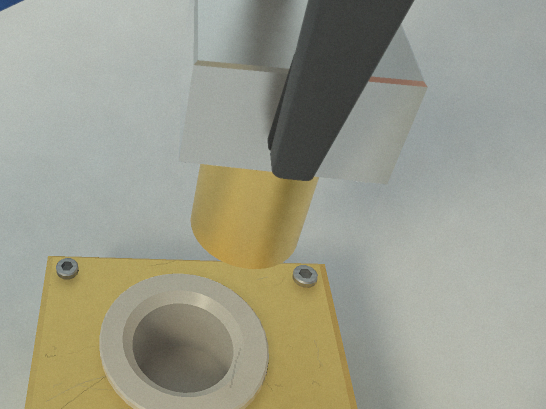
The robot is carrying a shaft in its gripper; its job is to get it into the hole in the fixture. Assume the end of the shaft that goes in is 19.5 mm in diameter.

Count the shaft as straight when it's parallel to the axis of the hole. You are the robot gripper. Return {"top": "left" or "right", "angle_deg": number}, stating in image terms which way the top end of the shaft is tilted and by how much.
{"top": "right", "angle_deg": 5.4}

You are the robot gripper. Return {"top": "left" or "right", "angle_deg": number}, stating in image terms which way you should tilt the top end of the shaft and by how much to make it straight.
{"top": "left", "angle_deg": 5.4}

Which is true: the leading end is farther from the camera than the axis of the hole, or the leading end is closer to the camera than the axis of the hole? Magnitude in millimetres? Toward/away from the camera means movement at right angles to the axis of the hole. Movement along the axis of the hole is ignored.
6.1 mm farther

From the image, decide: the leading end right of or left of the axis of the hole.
Right
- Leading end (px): [243, 226]
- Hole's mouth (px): [182, 340]
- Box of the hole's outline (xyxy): [132, 298, 233, 387]
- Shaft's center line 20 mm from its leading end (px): [263, 146]
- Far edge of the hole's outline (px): [186, 298]
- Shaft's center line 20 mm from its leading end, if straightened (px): [252, 146]
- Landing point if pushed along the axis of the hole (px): [233, 321]
